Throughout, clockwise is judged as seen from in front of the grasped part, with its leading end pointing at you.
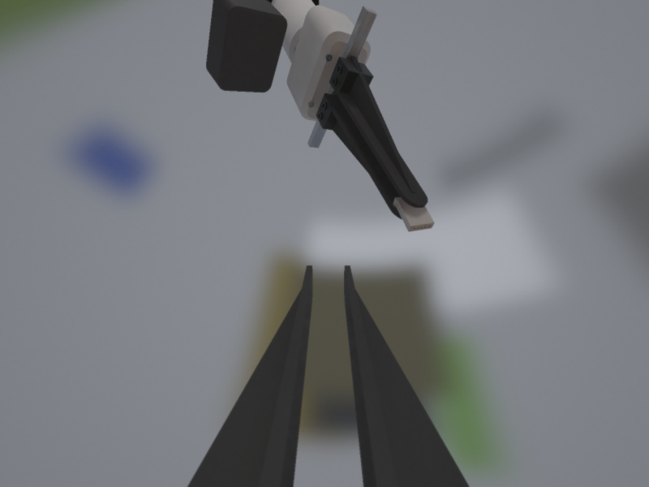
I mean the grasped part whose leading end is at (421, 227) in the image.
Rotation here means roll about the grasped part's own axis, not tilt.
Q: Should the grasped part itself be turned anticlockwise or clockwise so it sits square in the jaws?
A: Clockwise
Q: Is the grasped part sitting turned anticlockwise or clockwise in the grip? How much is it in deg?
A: Anticlockwise, 18 deg
